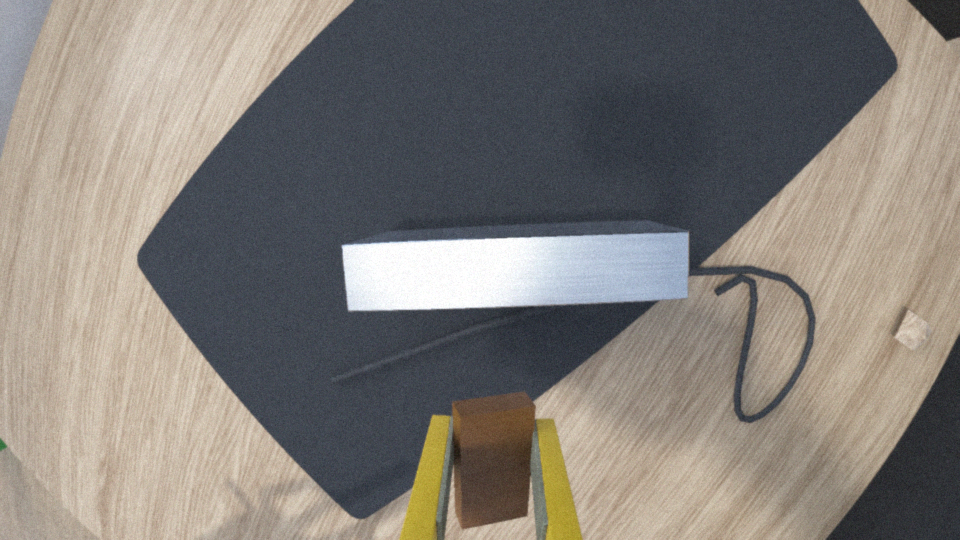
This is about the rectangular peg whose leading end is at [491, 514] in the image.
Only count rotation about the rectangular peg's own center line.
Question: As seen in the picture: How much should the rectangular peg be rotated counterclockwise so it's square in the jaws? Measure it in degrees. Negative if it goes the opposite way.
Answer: -18

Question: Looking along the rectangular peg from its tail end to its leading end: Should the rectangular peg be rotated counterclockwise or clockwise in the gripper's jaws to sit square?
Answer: clockwise

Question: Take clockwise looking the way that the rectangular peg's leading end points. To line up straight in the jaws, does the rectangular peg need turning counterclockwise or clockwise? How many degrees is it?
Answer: 18 degrees clockwise
